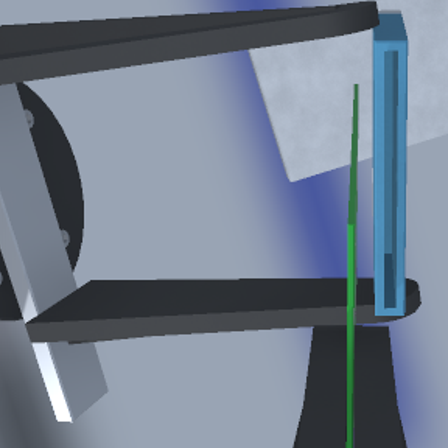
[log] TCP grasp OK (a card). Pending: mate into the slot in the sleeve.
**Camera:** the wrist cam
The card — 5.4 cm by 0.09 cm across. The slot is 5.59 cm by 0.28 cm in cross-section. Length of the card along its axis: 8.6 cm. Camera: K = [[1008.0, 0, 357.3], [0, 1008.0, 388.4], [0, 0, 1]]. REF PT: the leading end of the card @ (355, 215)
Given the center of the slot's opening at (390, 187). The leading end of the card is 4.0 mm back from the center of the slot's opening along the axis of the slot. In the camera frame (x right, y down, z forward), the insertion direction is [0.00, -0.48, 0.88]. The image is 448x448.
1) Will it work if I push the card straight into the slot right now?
No. Shift the card 8 mm to the right and 4 mm nearer to the camera. Then slide it straight in.

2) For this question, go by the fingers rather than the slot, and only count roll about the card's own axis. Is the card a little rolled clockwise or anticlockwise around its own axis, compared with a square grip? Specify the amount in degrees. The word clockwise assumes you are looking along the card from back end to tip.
0°

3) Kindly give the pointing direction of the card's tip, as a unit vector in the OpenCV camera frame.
[0.01, -0.47, 0.88]

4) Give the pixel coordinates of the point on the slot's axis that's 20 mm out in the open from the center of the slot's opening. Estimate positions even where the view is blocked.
(393, 218)

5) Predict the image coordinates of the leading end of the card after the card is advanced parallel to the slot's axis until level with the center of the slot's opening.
(355, 209)

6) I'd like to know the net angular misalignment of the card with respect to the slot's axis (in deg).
1°
